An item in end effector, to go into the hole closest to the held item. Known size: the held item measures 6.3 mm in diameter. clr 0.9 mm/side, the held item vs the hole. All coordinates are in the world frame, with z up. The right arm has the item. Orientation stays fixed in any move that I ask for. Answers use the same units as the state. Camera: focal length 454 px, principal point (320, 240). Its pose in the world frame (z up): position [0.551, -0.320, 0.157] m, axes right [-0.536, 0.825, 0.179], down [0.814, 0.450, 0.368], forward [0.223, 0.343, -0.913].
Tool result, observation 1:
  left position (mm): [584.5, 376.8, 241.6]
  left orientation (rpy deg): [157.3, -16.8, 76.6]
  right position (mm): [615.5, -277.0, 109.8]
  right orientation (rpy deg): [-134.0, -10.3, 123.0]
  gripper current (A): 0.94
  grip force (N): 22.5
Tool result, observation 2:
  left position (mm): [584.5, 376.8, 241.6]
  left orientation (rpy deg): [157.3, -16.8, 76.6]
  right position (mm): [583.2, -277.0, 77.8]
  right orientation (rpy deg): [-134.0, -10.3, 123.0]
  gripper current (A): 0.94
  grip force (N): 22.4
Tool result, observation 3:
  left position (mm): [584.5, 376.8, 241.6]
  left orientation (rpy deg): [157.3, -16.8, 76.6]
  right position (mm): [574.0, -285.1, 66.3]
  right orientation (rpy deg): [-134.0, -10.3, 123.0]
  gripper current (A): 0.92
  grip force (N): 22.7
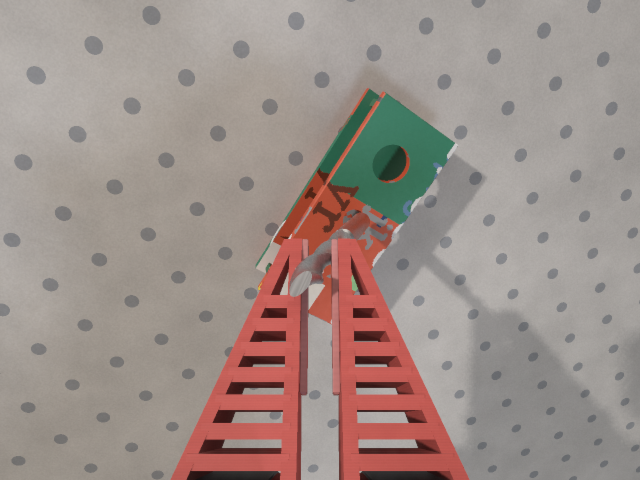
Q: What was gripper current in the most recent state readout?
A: 0.92 A

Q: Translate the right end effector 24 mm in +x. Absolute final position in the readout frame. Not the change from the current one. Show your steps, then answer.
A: Now at [574.0, -285.1, 66.3]
Move by [24.0, 0.0, 0.0]
x: 574.0 + 24.0 = 598.0
y: -285.1 + 0.0 = -285.1
z: 66.3 + 0.0 = 66.3
So: [598.0, -285.1, 66.3]
